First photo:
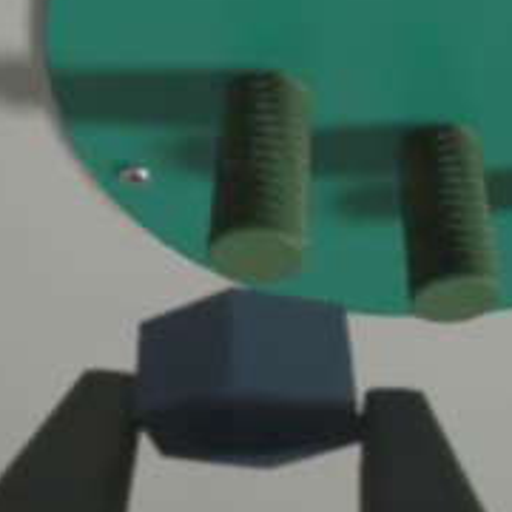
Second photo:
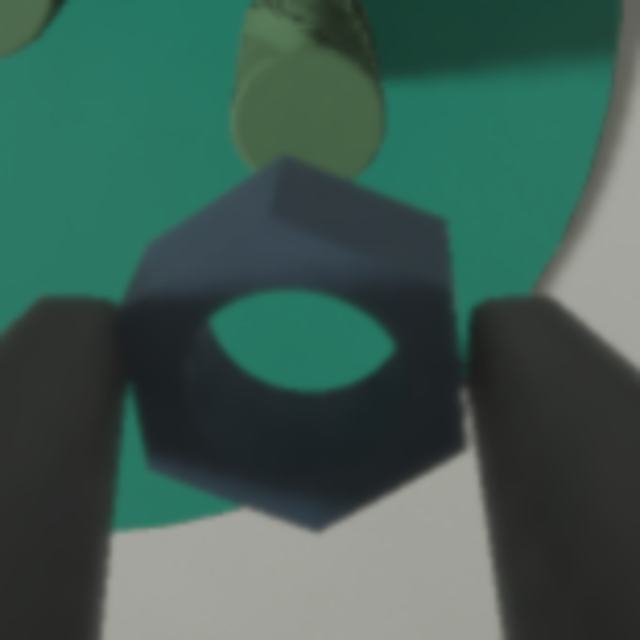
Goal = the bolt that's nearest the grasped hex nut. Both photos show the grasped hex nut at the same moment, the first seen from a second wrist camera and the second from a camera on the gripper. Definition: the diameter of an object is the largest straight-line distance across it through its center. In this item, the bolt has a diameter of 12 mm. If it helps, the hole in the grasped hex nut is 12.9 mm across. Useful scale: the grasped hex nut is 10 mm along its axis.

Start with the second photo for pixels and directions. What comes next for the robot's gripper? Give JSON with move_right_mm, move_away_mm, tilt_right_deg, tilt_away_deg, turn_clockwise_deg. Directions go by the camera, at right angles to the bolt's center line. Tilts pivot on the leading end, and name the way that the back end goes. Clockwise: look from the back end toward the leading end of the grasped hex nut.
{"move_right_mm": 0.5, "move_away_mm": -7.8, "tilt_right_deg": 5, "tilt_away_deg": 0, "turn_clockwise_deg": 0}
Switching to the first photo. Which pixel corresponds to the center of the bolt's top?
(256, 259)
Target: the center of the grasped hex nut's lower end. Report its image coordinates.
(249, 339)
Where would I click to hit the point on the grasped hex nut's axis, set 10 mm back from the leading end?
(252, 431)
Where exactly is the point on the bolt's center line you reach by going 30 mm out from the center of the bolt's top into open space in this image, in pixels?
(238, 506)
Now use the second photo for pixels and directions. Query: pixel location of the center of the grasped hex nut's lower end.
(306, 307)
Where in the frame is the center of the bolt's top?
(309, 122)
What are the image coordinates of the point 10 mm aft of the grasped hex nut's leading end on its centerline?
(294, 385)
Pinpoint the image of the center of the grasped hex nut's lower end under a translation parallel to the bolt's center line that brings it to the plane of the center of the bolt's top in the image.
(305, 218)
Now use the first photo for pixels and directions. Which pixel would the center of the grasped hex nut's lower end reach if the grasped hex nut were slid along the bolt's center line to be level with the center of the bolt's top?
(257, 221)
